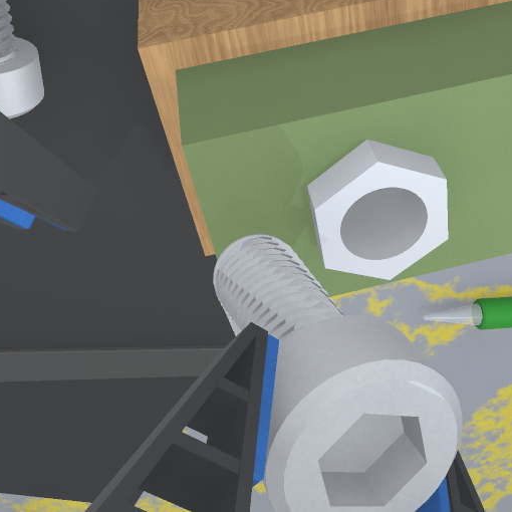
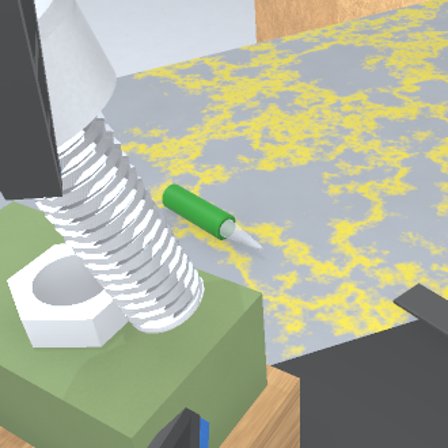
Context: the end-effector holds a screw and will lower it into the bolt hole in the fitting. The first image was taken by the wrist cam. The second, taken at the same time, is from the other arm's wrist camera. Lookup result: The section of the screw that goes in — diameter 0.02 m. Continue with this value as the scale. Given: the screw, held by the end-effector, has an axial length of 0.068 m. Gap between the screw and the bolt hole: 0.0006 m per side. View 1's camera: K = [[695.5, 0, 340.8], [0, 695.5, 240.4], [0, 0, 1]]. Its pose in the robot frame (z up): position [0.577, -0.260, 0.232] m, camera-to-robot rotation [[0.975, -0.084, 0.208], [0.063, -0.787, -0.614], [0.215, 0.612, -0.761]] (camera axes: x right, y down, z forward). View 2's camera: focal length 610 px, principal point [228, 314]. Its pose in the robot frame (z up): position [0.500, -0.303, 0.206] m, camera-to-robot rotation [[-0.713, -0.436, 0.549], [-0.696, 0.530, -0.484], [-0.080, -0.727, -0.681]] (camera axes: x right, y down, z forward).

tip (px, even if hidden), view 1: [255, 272]
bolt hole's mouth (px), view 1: [384, 225]
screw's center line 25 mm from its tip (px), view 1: [287, 323]
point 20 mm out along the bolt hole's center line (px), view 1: [408, 280]
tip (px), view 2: [166, 301]
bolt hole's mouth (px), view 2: [72, 278]
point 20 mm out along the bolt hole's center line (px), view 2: [51, 214]
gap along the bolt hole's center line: 5 mm
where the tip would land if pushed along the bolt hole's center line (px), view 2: [169, 316]
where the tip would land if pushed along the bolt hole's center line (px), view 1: [252, 259]
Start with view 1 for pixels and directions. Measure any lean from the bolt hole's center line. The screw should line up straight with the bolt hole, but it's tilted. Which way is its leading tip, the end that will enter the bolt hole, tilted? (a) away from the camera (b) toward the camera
a
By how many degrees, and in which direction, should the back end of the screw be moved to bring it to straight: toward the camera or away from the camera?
13°, away from the camera
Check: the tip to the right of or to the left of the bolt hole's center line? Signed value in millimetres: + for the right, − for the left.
-32
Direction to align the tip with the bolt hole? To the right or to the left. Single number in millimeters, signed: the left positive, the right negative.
-32
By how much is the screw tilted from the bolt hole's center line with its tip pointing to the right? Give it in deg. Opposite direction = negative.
-12
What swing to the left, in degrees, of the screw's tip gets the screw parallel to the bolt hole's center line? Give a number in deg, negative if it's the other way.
-12
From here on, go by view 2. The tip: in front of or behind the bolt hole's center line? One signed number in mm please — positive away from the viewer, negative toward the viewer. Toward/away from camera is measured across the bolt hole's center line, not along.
-24
